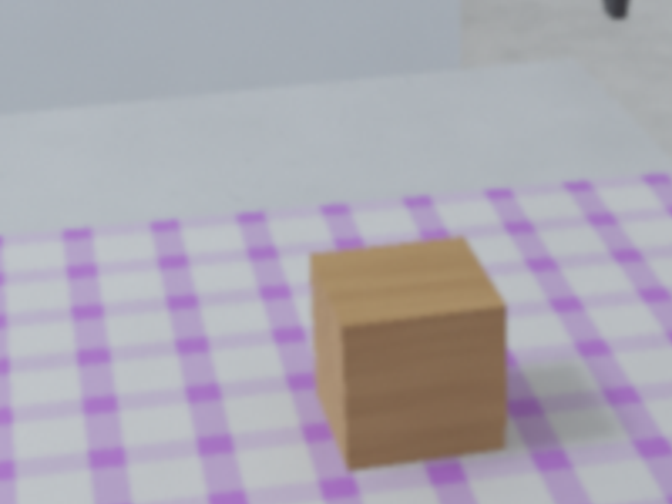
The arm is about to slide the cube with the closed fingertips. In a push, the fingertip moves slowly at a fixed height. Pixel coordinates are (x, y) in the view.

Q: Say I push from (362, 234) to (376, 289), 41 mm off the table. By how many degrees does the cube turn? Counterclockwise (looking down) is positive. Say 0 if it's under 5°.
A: 13
